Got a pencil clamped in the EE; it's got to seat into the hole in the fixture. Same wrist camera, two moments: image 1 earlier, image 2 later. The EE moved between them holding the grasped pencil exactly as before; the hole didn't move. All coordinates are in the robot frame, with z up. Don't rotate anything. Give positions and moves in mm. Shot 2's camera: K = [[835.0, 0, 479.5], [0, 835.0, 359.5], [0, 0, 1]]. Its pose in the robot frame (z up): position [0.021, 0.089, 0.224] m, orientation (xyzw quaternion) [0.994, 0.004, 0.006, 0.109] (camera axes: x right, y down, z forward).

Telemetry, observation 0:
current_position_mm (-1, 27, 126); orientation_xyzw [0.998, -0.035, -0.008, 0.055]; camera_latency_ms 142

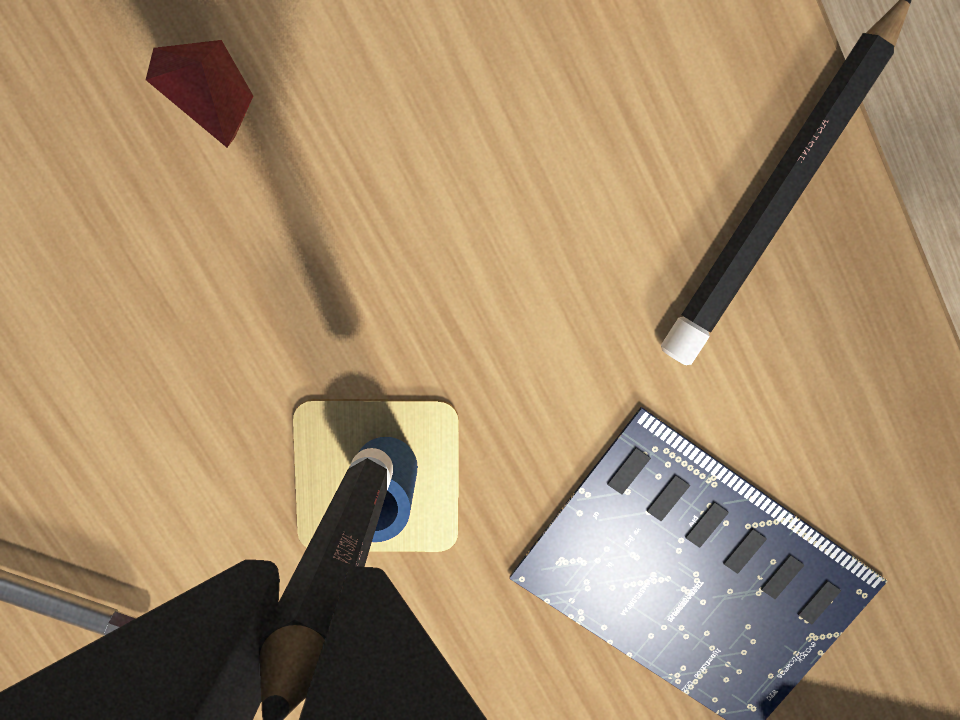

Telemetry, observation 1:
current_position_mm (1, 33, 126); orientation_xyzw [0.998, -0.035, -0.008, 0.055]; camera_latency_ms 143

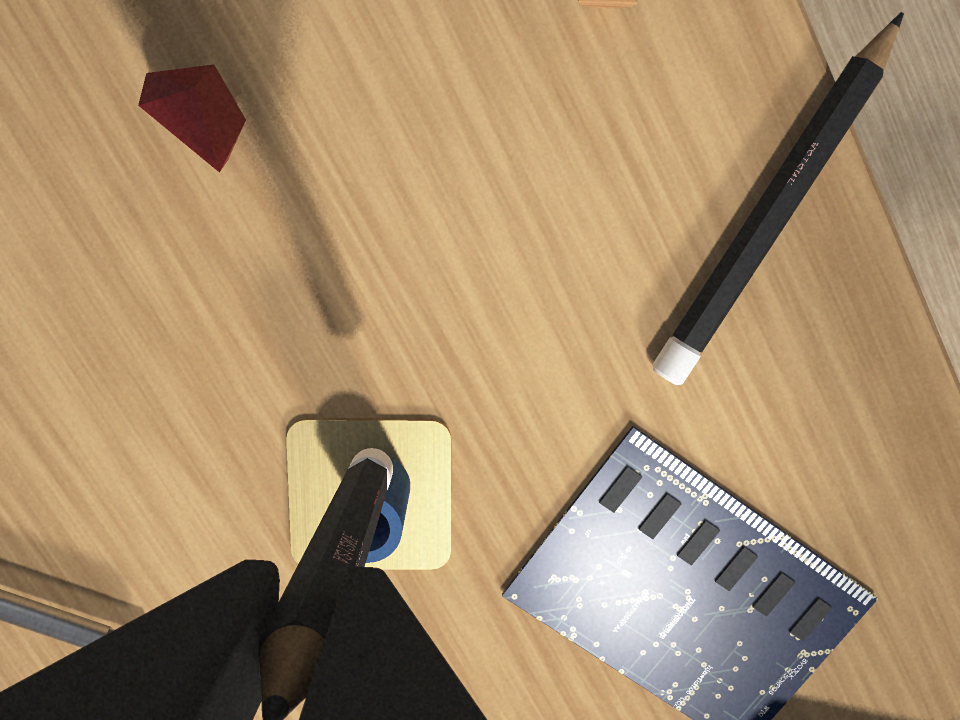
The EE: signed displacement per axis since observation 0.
(2, 6, 0)
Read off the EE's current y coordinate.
33
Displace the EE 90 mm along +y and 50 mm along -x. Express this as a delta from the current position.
(-50, 90, 0)
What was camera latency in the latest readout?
143 ms
